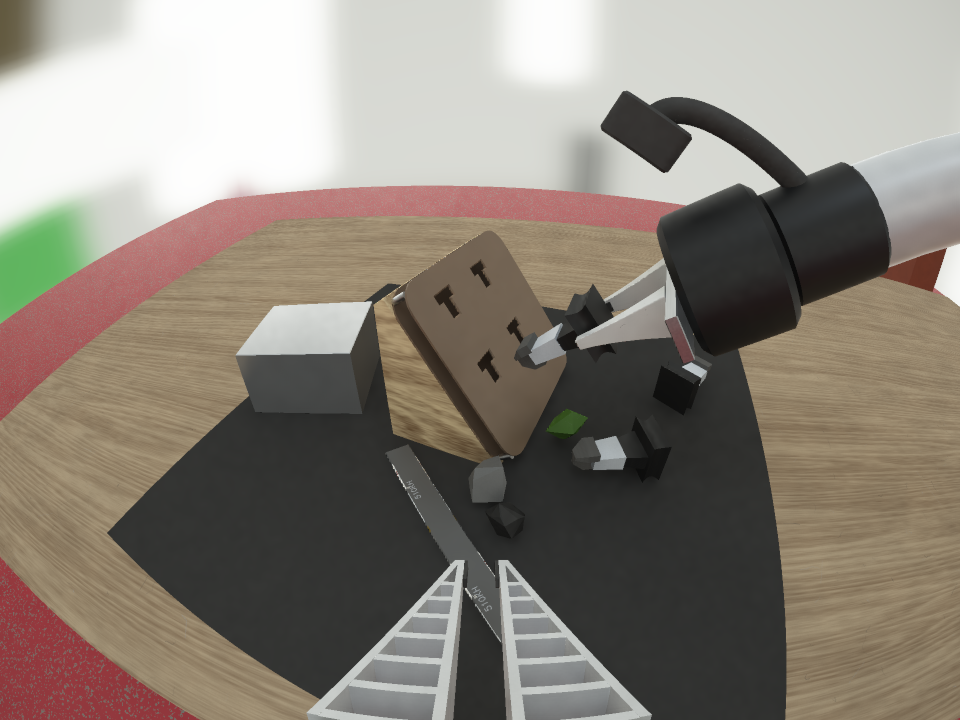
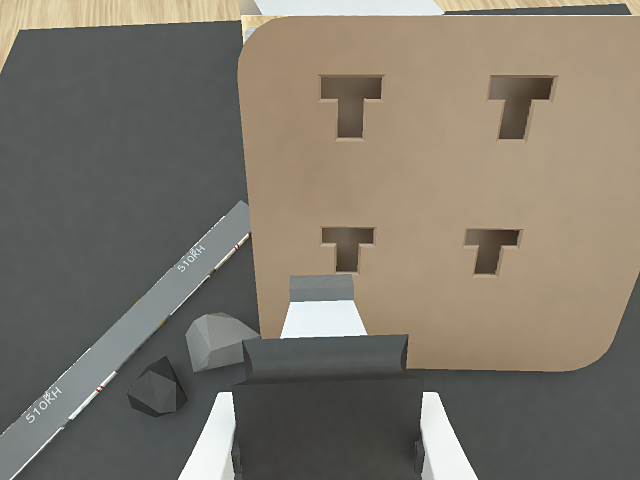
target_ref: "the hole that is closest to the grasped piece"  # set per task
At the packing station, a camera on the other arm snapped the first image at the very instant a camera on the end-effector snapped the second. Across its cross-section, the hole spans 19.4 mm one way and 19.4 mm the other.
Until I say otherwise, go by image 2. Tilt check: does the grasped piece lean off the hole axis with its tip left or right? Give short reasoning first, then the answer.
Tip at [320, 289]
50 mm back along its center line: [326, 403]
If it were straight, that would be at [310, 417]
The difference has a component of 15.9 px right
At about 4.61 px/mm, that's 15.9 / 4.61 = 3.4 mm
Its tail end leans asin(3.4 / 50) = 4° that way, so its tip points left
Answer: Left

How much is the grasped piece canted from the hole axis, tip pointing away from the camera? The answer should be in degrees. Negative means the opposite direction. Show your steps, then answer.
Tip at [320, 289]
50 mm back along its center line: [326, 403]
If it were straight, that would be at [310, 417]
The difference has a component of 13.5 px closer to the camera
At about 3.26 px/mm, that's 13.5 / 3.26 = 4.1 mm
Its tail end leans asin(4.1 / 50) = 5° that way, so its tip points farther from the camera
Answer: 5

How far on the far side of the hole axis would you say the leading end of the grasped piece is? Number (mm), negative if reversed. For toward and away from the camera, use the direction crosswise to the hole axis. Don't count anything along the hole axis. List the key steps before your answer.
Image 2: tip at [320, 289], hole at [347, 251]
Image 1: tip at [519, 360], hole at [491, 368]
Let g be the gap along the axis, d the offset away from image 2's camera, and s the offset to the right in image 2
s ≈ -8.9 mm
In image 2 it looks 11.9 mm out along the axis: 0.49 g + 0.87 d + 0.05 s = 11.9
In image 1 it looks 18.3 mm out along the axis: 0.81 g + 0.2 d + 0.55 s = 18.3
Solving: g = 29.2 mm, d = -2.3 mm
Answer: -2.3

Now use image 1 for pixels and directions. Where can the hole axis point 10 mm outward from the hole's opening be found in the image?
[502, 364]

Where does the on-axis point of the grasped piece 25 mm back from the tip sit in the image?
[551, 343]

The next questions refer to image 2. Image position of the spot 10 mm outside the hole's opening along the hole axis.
[347, 265]

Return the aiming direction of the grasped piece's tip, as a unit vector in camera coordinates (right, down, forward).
[-0.04, -0.39, 0.92]

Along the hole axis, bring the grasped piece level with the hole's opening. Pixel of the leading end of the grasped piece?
[324, 246]

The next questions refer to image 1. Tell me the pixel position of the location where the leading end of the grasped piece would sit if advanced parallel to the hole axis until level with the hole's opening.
[484, 372]
